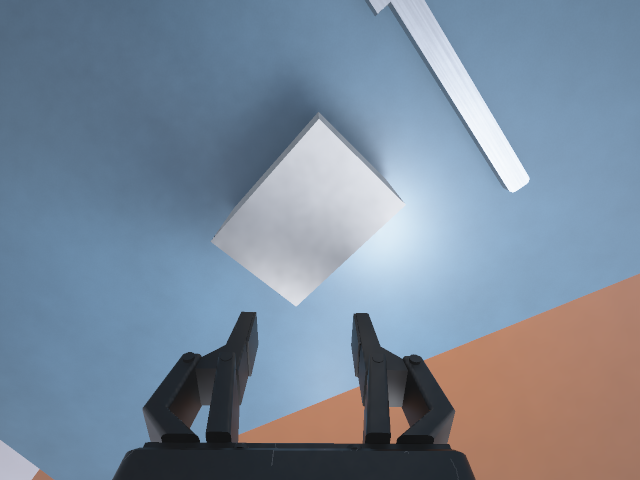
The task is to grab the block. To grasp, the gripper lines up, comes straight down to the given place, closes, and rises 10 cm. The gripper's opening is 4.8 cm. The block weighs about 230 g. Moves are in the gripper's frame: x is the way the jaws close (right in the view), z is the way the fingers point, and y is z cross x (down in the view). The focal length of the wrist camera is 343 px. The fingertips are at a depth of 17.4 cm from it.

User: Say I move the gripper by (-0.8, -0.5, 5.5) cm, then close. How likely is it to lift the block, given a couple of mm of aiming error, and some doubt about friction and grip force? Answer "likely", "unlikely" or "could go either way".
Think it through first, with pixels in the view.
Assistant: Open fingertips: (258, 267) and (332, 268)
Their height above the table: 1.8 cm
Way in: clear.
The fingers overlap it by 3.6 cm from their tips.
They meet a corner or a slope.
That's too steep for friction to hold.
Answer: unlikely

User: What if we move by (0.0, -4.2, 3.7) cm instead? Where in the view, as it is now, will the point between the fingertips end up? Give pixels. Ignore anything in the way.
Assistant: (307, 225)

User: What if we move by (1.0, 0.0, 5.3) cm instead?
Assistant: (323, 277)

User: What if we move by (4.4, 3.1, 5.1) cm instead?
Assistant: (372, 318)

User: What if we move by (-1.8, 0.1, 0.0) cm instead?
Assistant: (269, 330)
